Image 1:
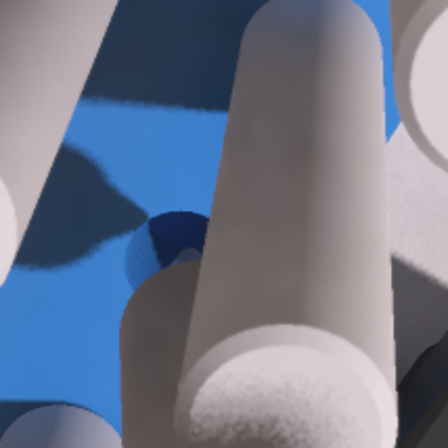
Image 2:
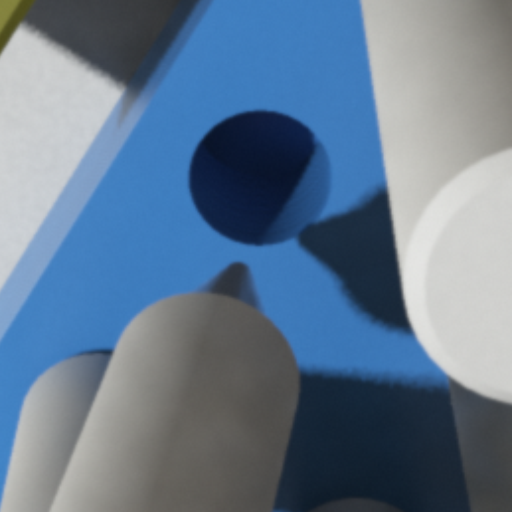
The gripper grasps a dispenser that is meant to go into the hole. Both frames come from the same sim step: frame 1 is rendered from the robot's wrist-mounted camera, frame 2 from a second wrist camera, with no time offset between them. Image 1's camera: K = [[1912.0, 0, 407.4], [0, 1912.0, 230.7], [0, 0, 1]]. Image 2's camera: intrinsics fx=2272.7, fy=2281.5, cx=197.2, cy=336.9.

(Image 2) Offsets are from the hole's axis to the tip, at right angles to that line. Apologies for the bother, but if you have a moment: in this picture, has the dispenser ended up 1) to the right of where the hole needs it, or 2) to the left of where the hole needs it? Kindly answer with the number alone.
2
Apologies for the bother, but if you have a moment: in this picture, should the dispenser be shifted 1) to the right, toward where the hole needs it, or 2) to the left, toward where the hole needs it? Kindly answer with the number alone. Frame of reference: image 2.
1
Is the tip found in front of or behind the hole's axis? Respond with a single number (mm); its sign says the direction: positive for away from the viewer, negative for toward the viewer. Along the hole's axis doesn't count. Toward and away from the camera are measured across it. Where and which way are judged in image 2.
4.9
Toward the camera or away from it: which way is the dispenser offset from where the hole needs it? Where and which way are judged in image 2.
Away
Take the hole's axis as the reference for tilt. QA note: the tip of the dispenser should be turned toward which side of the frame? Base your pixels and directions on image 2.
Left
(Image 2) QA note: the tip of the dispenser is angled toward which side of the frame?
Right
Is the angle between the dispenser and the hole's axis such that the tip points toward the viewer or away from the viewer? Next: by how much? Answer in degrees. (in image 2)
2.5° toward
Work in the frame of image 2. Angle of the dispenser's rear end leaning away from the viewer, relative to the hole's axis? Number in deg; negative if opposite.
2.5
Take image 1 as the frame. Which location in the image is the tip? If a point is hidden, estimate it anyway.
(189, 259)
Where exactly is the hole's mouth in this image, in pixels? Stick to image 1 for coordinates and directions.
(182, 264)
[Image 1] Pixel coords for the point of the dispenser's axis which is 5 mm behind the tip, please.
(191, 277)
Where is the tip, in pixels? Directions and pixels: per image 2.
(238, 274)
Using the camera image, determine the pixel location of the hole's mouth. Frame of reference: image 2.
(260, 178)
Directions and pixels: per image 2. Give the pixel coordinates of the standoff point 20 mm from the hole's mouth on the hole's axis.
(260, 267)
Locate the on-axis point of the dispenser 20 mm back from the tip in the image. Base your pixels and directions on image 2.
(203, 386)
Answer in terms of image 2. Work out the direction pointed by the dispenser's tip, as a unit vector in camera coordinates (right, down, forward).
[0.15, -0.44, 0.88]
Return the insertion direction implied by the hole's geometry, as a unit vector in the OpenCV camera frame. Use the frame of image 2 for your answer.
[0.03, -0.41, 0.91]
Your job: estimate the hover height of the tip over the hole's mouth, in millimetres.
9.6
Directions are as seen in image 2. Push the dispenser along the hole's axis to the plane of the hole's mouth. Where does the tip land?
(239, 232)
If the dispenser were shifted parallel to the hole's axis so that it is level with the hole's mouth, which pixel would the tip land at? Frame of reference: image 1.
(197, 221)
